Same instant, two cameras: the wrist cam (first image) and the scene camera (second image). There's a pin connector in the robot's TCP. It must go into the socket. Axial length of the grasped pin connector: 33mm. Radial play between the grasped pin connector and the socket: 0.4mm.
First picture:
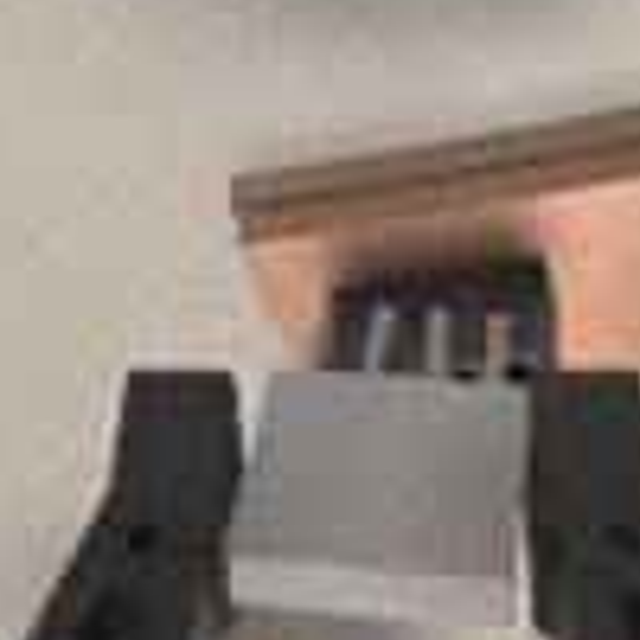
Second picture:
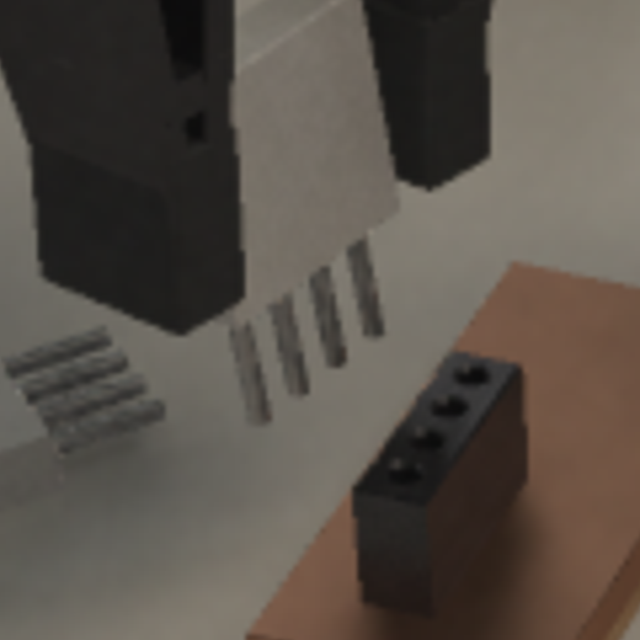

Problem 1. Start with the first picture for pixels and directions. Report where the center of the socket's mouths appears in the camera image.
(437, 386)
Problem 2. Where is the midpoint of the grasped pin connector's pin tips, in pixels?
(413, 315)
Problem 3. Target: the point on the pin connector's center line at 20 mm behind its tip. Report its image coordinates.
(388, 475)
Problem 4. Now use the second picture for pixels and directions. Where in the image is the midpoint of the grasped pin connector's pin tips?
(318, 375)
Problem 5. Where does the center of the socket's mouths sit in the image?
(438, 423)
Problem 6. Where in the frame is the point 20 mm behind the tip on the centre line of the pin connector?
(275, 171)
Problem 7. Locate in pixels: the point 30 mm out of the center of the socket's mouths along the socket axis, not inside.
(417, 116)
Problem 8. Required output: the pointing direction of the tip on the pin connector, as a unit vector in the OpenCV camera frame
[0.08, 0.73, 0.68]
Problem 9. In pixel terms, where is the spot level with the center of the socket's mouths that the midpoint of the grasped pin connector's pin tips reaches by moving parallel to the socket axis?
(319, 390)
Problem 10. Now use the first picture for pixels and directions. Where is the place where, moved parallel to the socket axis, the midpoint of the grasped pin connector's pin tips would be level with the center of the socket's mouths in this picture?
(414, 303)
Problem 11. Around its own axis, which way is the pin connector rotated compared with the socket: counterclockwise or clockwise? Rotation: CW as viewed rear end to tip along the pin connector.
Clockwise
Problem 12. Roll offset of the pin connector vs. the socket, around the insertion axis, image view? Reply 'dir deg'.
cw 16
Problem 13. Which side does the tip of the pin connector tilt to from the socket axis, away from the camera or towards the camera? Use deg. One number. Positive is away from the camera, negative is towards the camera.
6
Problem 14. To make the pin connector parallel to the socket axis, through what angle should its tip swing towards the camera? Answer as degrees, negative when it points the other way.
6
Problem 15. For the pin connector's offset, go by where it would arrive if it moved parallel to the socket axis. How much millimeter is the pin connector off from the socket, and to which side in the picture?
2.7 mm to the left
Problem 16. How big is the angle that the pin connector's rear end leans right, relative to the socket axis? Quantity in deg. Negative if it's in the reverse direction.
-2
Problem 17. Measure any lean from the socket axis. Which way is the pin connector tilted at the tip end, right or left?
Right
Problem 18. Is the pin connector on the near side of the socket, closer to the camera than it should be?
Yes
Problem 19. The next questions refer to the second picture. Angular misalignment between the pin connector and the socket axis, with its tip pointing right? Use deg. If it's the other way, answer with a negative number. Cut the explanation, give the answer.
6
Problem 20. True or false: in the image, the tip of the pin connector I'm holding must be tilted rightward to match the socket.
False
